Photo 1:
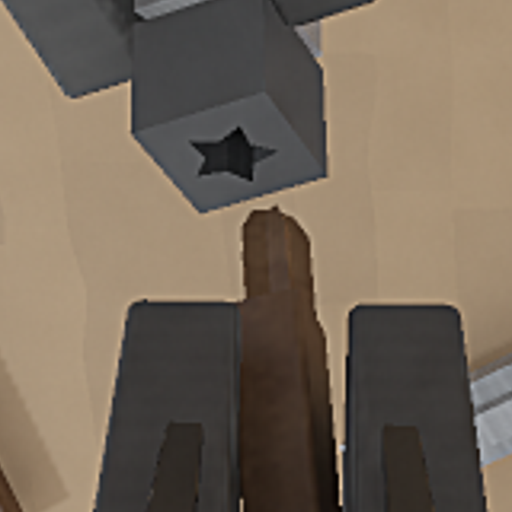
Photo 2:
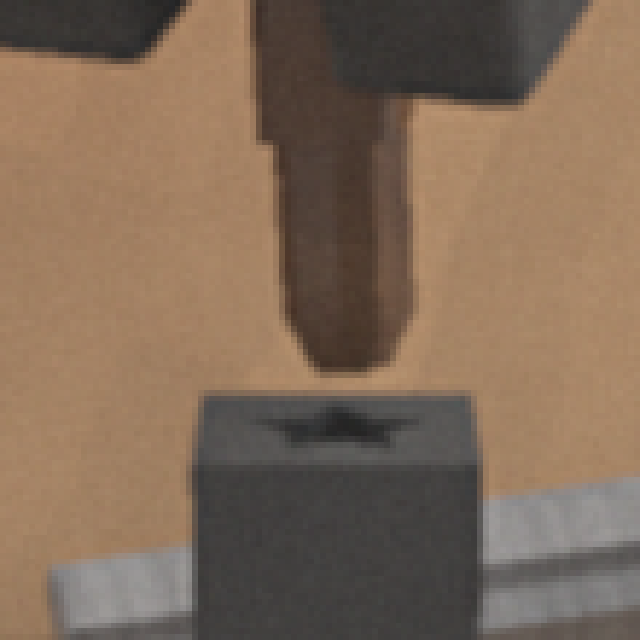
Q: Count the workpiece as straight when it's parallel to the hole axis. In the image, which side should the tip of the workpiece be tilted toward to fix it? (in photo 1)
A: Right

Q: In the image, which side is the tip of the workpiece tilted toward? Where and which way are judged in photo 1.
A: Left

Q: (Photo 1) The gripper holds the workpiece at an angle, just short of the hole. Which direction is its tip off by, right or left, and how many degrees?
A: Left, 2 degrees

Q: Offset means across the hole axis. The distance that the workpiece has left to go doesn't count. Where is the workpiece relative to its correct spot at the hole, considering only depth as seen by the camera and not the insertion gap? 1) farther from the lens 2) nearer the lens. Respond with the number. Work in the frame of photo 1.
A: 1

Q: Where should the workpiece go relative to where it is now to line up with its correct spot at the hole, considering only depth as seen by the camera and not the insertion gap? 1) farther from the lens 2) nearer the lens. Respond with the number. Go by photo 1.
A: 2

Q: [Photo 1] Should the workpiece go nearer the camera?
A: Yes

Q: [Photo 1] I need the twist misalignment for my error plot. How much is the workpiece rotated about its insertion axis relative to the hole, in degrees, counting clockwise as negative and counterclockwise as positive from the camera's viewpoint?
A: -7°

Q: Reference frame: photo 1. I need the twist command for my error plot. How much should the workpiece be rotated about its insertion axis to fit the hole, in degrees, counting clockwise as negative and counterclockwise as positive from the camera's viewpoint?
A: 7°

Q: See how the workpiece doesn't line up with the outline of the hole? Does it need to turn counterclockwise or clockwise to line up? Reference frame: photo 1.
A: counterclockwise

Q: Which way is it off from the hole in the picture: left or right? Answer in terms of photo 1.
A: Right

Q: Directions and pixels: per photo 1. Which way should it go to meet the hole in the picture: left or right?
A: Left

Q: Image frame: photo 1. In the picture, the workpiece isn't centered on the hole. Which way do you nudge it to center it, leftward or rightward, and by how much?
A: Leftward, 3.2 mm
